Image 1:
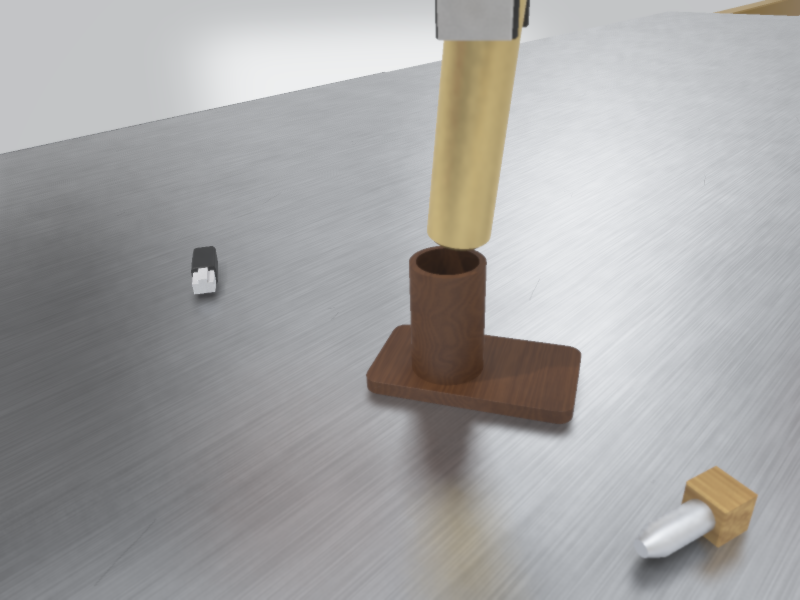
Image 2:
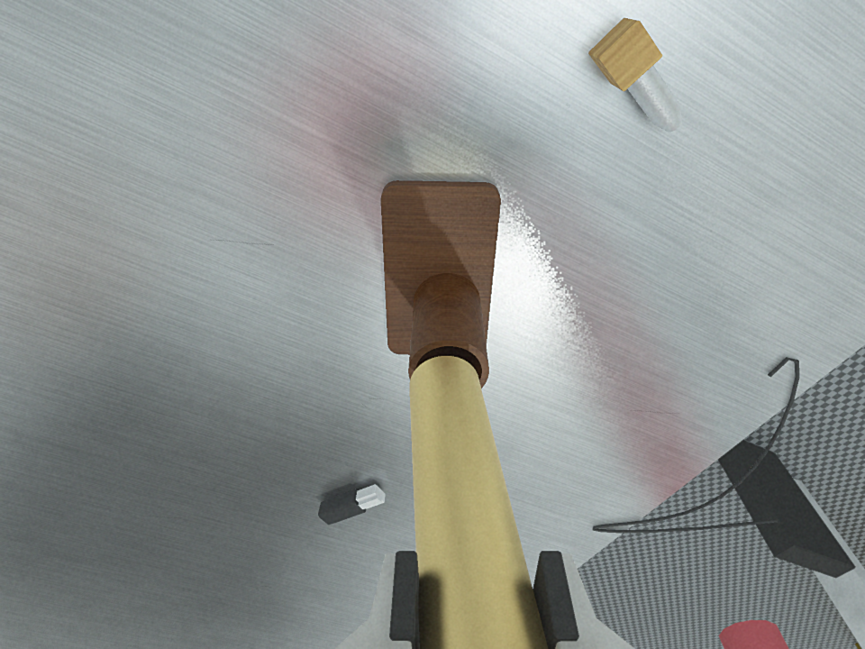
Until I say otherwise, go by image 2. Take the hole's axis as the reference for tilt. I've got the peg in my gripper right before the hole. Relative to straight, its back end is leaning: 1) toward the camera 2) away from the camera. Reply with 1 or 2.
1
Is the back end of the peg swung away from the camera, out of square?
No
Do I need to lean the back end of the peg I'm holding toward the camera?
No.
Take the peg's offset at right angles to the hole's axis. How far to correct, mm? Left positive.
-2 mm
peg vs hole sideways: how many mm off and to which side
2 mm, left
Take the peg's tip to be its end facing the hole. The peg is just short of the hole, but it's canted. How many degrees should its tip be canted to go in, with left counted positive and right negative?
-5°
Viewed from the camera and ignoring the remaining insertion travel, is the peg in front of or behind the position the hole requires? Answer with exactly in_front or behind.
in_front
